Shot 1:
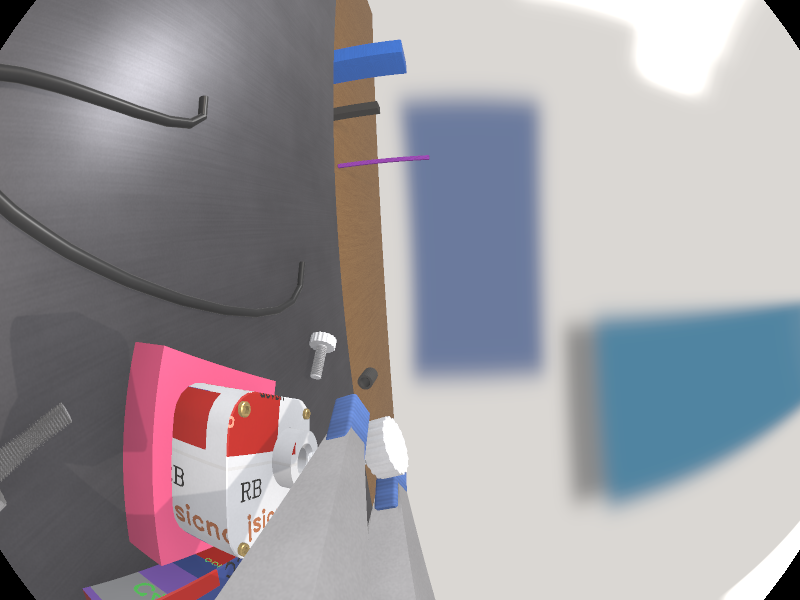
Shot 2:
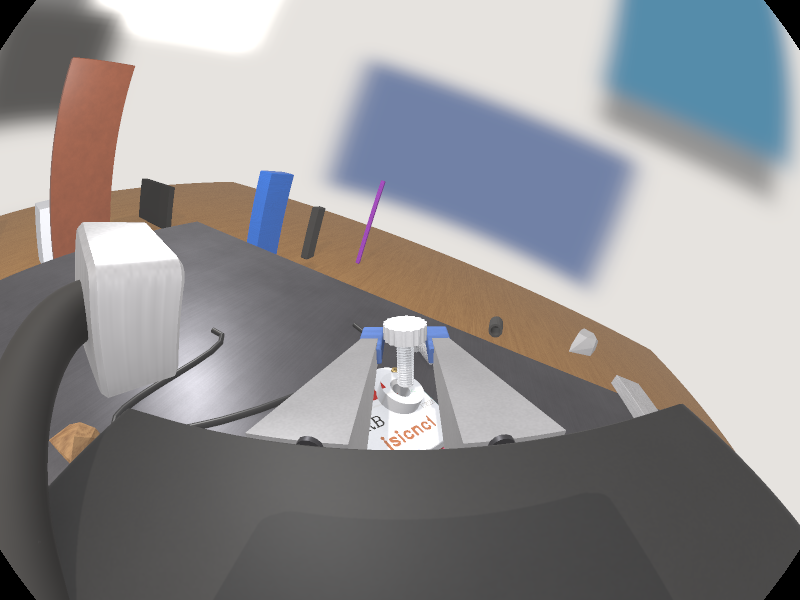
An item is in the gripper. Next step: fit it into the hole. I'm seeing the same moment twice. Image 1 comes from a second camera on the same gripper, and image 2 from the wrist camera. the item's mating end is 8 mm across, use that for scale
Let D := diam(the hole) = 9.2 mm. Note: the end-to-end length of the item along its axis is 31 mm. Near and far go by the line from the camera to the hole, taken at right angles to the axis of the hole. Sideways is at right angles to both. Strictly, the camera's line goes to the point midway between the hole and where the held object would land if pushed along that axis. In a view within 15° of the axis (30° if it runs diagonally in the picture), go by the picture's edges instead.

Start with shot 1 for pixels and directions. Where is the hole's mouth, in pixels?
(305, 460)
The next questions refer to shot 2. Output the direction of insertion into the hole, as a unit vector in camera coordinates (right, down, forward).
[-0.32, 0.87, 0.38]
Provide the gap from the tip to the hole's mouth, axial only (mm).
2.9
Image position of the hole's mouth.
(402, 387)
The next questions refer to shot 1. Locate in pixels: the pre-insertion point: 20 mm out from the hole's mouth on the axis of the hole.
(361, 468)
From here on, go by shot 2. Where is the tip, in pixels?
(405, 383)
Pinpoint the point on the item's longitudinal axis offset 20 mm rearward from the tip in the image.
(405, 345)
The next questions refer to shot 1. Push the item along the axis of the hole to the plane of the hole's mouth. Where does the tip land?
(306, 461)
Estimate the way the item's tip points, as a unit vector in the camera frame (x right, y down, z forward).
[-0.92, 0.37, 0.16]
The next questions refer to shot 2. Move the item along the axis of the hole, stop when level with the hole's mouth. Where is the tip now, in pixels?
(403, 387)
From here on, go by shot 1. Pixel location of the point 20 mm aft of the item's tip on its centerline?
(364, 452)
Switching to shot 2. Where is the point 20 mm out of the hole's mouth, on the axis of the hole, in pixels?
(417, 355)
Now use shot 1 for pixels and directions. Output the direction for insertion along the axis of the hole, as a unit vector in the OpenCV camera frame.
[-0.99, 0.02, 0.13]
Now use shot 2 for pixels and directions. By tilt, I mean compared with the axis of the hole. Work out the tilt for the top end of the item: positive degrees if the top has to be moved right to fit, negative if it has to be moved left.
+20°
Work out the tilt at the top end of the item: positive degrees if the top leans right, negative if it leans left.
-20°
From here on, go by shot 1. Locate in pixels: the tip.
(313, 462)
